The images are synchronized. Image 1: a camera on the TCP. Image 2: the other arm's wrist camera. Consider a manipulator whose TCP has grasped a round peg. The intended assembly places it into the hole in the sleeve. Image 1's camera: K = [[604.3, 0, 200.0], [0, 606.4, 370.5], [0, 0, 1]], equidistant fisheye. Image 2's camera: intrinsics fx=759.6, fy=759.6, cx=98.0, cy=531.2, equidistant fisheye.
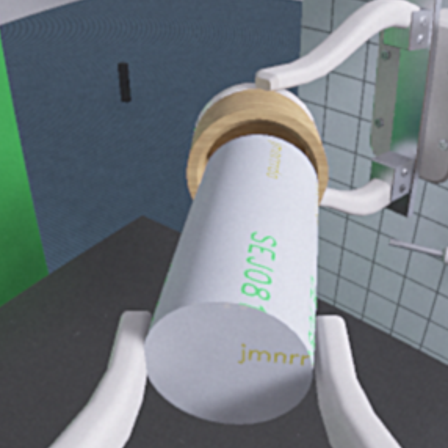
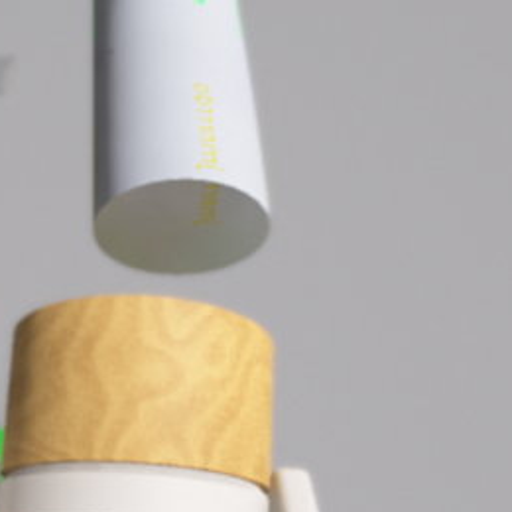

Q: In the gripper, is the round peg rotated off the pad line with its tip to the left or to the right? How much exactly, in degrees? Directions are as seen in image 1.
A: 6 deg right
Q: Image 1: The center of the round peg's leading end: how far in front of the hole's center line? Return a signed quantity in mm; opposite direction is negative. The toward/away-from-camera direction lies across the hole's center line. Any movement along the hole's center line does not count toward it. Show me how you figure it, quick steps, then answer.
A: Image 1: tip at [259, 188], hole at [257, 176]
Image 2: tip at [181, 231], hole at [143, 344]
Let g be the gap along the axis, d the offset away from image 1's camera, and s the offset to the right in image 1
s ≈ 0.3 mm
In image 1 it looks 3.3 mm out along the axis: 0.39 g + 0.92 d = 3.3
In image 2 it looks 20.5 mm out along the axis: 0.95 g + 0.03 d + 0.32 s = 20.5
Solving: g = 21.7 mm, d = -5.6 mm
Answer: 5.6
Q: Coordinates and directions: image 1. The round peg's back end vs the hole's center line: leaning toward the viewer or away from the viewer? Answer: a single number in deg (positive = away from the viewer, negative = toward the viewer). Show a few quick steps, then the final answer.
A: Tip at [259, 188]
50 mm back along its center line: [238, 307]
If it were straight, that would be at [266, 293]
The difference has a component of 13.8 px away from the viewer
At about 4.16 px/mm, that's 13.8 / 4.16 = 3.3 mm
Its back end leans asin(3.3 / 50) = 4° that way, so its tip points toward the viewer
Answer: 4
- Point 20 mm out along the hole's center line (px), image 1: [259, 204]
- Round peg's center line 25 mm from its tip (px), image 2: [174, 125]
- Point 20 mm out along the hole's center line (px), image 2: [148, 237]
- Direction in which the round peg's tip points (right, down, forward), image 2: [0.00, 0.98, -0.19]
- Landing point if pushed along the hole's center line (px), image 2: [177, 347]
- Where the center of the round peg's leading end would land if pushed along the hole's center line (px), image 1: [257, 158]
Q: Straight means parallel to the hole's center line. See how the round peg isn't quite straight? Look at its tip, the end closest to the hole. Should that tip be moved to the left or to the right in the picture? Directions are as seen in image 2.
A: Left
